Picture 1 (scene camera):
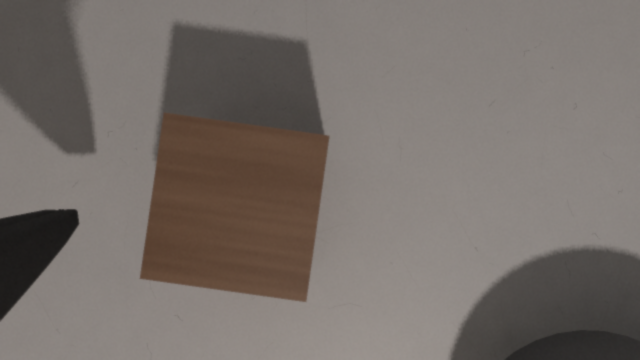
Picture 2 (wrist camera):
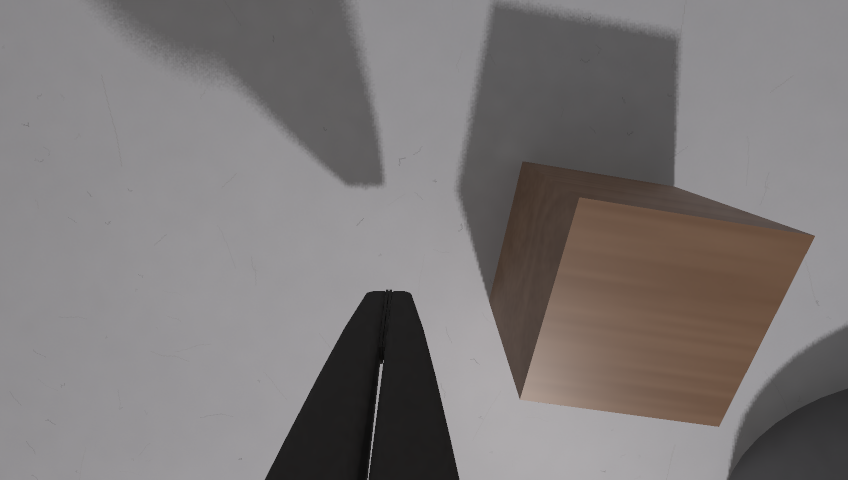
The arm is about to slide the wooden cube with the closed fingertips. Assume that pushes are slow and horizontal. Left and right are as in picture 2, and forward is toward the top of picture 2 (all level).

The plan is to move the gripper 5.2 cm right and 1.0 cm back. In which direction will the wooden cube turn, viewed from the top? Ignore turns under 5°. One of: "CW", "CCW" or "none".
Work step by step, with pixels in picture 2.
The push goes from [389, 297] to [568, 326].
In picture 2, it goes mostly right.
The center of mass is at [608, 277]. Projected to the push's height, it's at [619, 288].
The push's line passes below the center of mass.
Pushing right, below the center of mass, turns it counterclockwise.
Answer: CCW
